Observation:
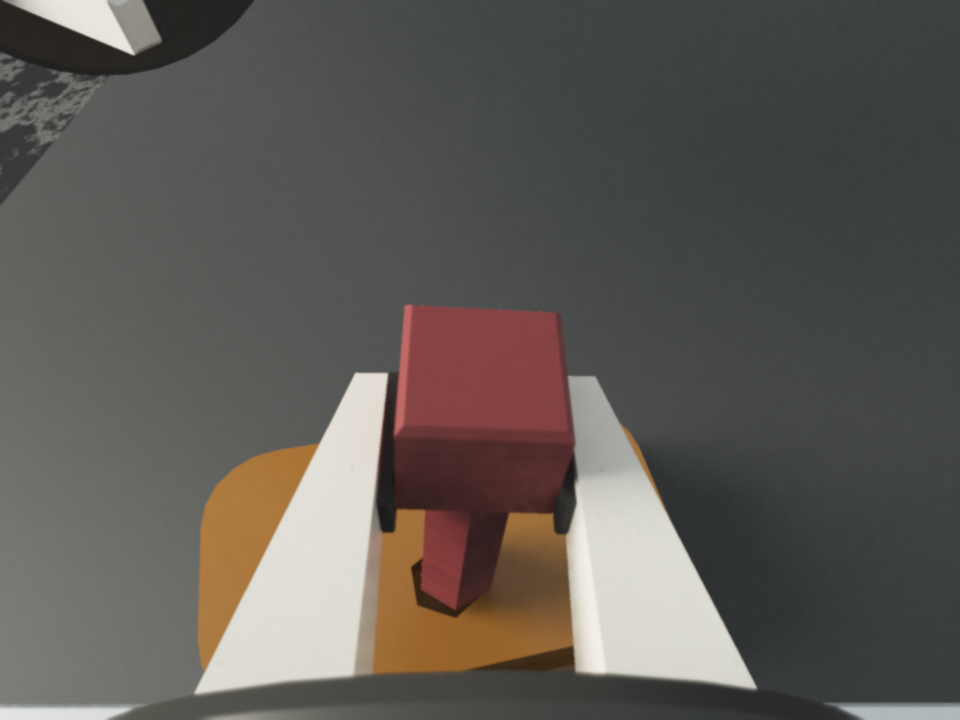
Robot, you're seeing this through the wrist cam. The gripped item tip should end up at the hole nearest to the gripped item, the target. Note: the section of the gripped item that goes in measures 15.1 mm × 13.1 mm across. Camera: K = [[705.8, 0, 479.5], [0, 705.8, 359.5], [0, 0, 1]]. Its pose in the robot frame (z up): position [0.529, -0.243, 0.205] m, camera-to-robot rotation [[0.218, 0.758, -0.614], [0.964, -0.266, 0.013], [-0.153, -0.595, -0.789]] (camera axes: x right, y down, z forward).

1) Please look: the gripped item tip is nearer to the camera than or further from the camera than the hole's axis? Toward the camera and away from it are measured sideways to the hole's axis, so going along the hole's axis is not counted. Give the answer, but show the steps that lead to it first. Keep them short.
Leading end at (456, 570), hole at (448, 579)
Gap along the axis ≈ 1.8 mm
Pushed straight in, it lands at (455, 574)
Its miss has a component of 4.4 px further from the camera
Scale that way ≈ 4.99 px/mm
Offset = 4.4 / 4.99 = 0.9 mm
Answer: further
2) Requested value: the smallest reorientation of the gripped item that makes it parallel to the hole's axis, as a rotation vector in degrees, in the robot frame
[3, 0, 0]
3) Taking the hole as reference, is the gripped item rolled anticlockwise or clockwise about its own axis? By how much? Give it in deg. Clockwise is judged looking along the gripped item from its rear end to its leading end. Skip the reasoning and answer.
12° clockwise
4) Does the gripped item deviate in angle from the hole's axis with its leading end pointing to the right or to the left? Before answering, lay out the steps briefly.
Leading end at (456, 570)
50 mm back along its center line: (477, 422)
If it were straight, that would be at (459, 424)
The difference has a component of 18.0 px to the right
At about 7.24 px/mm, that's 18.0 / 7.24 = 2.5 mm
Its rear end leans asin(2.5 / 50) = 3° that way, so its leading end points to the left
Answer: left
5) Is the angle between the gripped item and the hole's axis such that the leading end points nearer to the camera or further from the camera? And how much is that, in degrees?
0°
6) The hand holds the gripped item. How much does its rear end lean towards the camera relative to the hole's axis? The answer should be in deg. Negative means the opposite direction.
0
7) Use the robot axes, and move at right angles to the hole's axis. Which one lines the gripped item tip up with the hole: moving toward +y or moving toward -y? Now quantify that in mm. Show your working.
Move to the right ≈ -1.5 mm, along [0.20, 0.96, -0.19]
Move further from the camera ≈ -0.9 mm, along [-0.98, 0.20, -0.04]
y: -1.5 × 0.96 + -0.9 × 0.2 = -1.6 mm
Answer: 1.6 mm -y
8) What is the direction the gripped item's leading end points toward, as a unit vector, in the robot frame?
[0.00, -0.24, -0.97]
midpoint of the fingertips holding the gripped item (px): (475, 389)
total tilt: 3°
